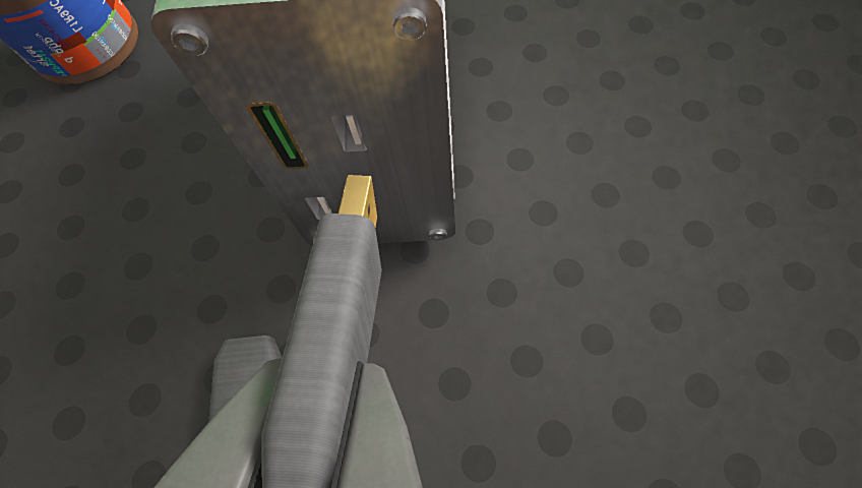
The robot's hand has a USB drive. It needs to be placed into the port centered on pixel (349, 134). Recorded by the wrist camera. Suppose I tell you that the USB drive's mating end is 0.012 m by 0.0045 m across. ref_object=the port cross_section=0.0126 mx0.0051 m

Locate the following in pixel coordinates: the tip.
[363, 196]
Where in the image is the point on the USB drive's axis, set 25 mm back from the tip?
[339, 308]
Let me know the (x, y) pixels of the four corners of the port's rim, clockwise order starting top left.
[330, 116], [355, 114], [367, 150], [344, 152]
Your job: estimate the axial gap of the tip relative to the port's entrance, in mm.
17.8
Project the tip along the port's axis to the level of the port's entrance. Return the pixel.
[364, 122]
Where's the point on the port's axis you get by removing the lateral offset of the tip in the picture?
[347, 206]
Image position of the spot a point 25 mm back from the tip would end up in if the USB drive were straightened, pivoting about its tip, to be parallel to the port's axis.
[360, 321]
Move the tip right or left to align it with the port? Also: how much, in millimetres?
3.0 mm left
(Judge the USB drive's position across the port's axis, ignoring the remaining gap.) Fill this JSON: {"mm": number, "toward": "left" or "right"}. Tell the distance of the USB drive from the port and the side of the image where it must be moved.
{"mm": 3.0, "toward": "left"}
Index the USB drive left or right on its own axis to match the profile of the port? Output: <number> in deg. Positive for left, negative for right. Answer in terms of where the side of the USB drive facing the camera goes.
3
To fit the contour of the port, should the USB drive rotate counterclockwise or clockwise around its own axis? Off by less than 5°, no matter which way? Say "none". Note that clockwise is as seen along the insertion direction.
none
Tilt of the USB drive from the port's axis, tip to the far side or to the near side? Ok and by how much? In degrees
12° to the far side
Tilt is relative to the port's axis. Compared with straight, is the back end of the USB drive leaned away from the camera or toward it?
Toward the camera
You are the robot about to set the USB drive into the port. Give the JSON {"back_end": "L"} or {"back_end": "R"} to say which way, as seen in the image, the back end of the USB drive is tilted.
{"back_end": "L"}
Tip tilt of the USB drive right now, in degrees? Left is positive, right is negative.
-8°
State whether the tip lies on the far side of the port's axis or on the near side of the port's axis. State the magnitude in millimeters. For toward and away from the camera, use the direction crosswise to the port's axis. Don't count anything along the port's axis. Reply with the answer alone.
4.4 mm to the near side
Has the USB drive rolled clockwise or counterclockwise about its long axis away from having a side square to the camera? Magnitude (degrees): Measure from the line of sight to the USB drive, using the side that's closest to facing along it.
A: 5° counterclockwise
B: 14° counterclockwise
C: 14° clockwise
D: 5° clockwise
B
